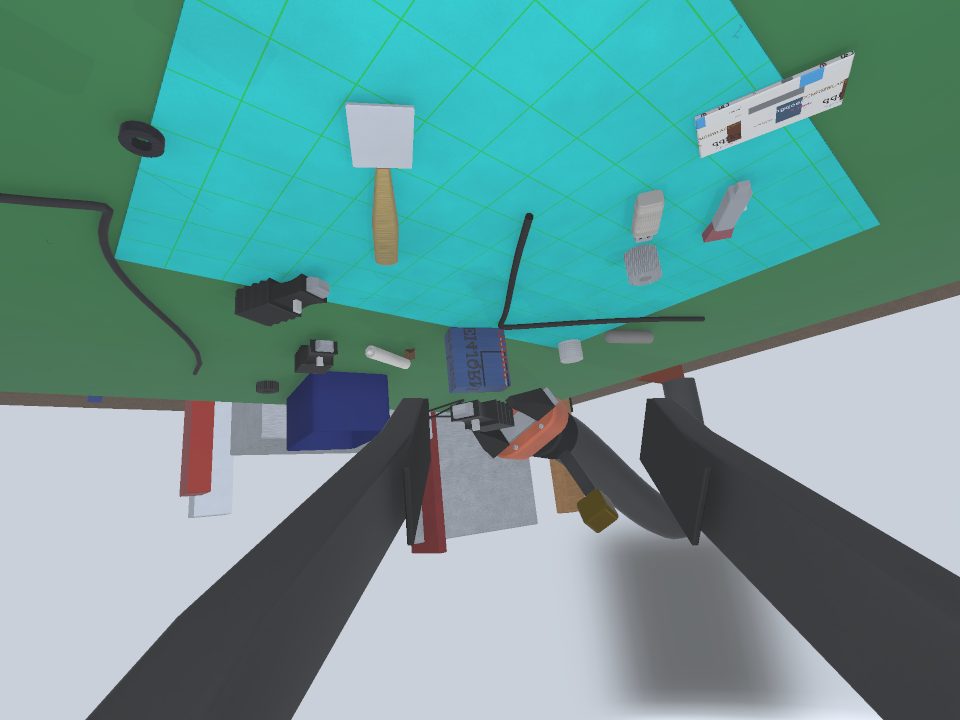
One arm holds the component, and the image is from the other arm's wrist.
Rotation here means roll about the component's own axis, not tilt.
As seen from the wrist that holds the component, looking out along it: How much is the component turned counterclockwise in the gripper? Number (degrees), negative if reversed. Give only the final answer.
+29

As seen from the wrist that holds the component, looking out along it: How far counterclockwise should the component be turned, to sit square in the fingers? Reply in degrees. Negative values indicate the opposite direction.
-29

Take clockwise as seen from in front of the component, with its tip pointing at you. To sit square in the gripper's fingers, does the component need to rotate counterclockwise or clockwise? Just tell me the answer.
counterclockwise

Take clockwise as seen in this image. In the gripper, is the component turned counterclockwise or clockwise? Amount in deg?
clockwise, 29 degrees
